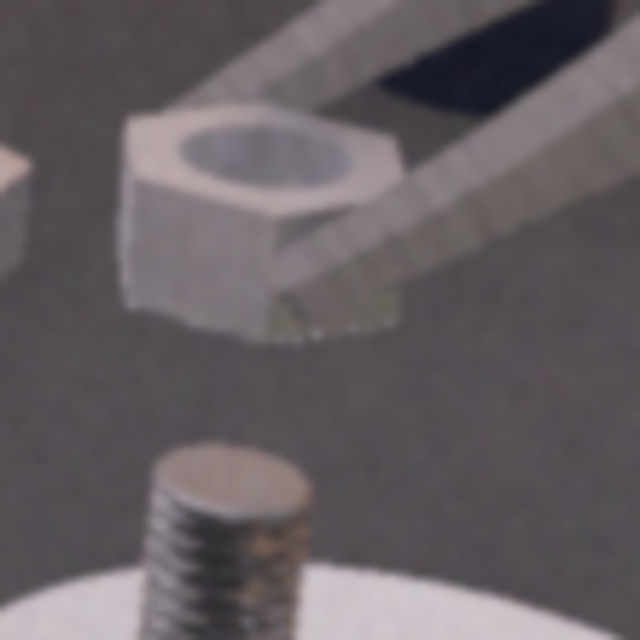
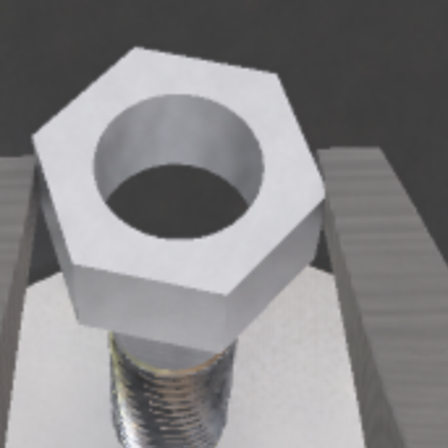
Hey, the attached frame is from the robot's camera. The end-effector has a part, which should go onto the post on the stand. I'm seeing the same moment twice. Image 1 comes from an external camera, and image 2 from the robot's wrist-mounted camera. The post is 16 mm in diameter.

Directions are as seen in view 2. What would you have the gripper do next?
It's lined up and straight, so slide it straight on.

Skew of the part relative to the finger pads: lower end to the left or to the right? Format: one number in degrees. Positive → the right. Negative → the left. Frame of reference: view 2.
-1.8
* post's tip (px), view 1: (232, 477)
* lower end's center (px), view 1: (254, 284)
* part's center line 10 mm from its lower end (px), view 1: (262, 190)
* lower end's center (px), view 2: (176, 231)
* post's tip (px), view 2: (173, 312)
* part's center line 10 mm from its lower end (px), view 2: (178, 183)
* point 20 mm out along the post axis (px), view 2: (176, 234)
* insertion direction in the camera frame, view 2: [-0.02, 0.52, 0.85]
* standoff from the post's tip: 21.1 mm
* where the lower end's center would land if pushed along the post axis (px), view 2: (172, 314)
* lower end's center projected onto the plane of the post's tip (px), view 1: (235, 478)

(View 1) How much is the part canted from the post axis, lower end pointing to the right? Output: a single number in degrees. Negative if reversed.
0.9
